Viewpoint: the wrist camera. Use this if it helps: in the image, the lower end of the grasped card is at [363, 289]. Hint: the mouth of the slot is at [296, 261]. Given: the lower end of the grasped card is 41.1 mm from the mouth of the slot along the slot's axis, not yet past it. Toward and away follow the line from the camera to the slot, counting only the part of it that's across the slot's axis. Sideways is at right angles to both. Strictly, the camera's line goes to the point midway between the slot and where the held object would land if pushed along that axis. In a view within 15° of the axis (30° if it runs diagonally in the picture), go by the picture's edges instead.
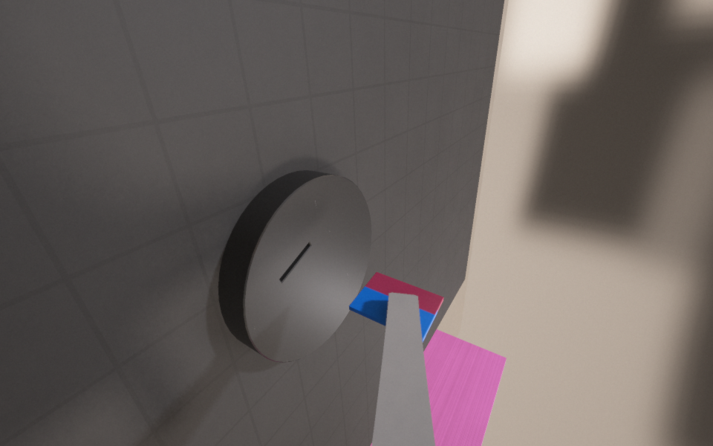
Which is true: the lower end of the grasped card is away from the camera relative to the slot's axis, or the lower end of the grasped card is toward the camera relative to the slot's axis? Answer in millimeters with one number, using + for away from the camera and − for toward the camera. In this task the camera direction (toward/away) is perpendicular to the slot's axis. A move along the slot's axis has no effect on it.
-0.8
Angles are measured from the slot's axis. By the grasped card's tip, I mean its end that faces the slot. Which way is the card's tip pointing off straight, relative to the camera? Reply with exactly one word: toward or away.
toward
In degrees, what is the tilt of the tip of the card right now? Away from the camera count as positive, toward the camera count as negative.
-4.6°
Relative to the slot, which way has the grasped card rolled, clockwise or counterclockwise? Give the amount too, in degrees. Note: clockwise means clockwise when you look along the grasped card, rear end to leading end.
Clockwise, 17.0°
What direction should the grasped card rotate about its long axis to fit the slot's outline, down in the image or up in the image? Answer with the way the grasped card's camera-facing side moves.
Down
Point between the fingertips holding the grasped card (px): [401, 302]
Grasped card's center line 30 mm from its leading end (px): [429, 316]
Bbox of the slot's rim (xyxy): [280, 242, 311, 282]
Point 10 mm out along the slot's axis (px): [311, 267]
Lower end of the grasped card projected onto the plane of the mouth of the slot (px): [294, 262]
